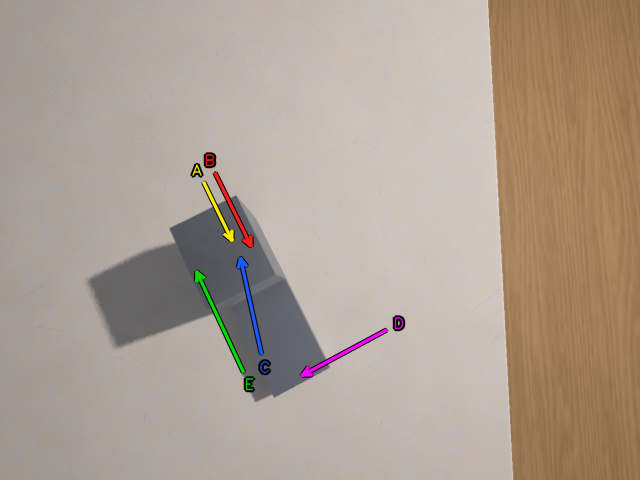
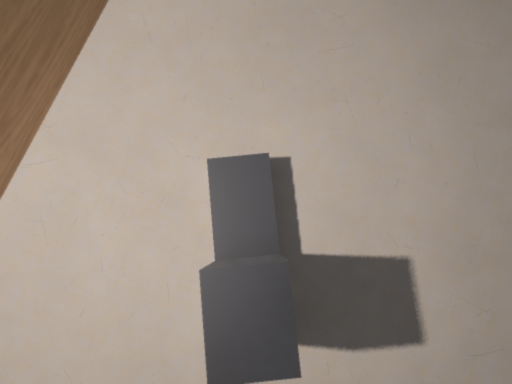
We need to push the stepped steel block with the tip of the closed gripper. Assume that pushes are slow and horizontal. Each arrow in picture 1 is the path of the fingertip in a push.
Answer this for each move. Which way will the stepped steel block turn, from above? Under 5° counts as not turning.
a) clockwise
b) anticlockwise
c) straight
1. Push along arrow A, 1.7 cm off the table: c
